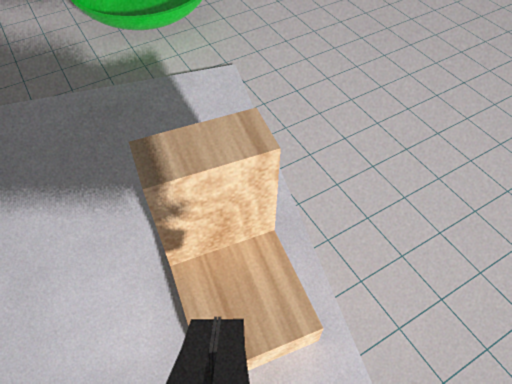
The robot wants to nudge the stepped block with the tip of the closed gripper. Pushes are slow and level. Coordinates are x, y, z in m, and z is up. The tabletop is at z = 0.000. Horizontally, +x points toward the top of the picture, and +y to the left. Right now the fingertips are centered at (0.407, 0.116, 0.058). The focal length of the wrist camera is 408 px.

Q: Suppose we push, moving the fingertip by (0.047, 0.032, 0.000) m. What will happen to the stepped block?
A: It slides, and turns clockwise by about 15° (seen from above).

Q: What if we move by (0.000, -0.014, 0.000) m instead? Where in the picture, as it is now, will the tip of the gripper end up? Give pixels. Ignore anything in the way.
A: (265, 334)

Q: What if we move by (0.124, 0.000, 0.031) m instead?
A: (229, 4)

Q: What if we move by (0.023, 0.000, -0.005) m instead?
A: (223, 268)
